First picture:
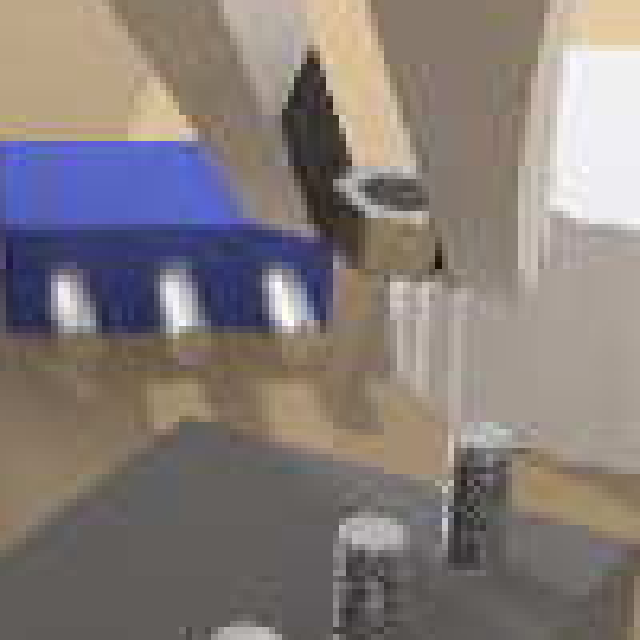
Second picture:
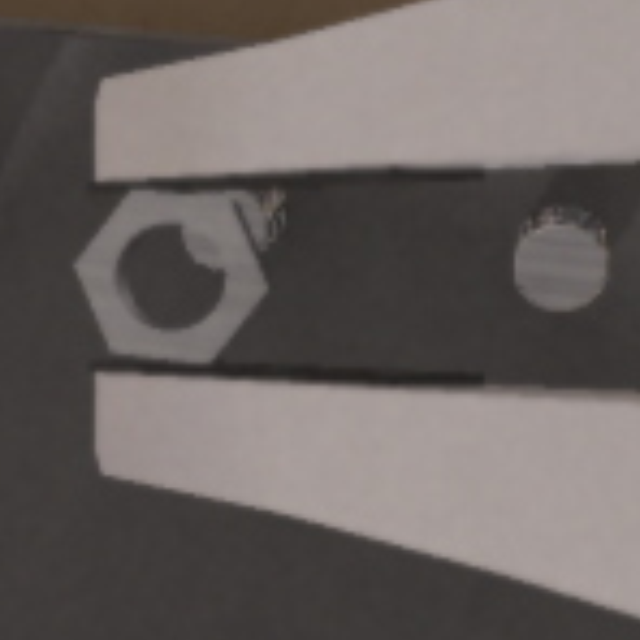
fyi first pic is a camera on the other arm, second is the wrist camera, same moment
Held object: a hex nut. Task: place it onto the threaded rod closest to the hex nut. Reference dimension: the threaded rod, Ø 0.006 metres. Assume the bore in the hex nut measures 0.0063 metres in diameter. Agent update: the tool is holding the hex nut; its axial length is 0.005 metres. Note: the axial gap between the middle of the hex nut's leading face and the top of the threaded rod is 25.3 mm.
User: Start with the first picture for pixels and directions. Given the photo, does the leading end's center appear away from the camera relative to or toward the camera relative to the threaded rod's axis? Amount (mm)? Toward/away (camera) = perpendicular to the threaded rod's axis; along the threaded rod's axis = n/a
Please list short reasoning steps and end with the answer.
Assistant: Leading end at (389, 251), threaded rod at (372, 531)
Gap along the axis ≈ 25.3 mm
Pushed straight on, it lands at (368, 535)
Its miss has a component of 4.0 px toward the camera
Scale that way ≈ 5.67 px/mm
Offset = 4.0 / 5.67 = 0.7 mm
Answer: Toward, 0.7 mm
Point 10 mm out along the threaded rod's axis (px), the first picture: (381, 422)
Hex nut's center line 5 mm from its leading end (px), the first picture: (400, 195)
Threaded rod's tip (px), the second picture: (223, 228)
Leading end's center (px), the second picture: (180, 276)
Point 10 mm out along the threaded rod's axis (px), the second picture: (202, 245)
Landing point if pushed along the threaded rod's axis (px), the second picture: (234, 230)
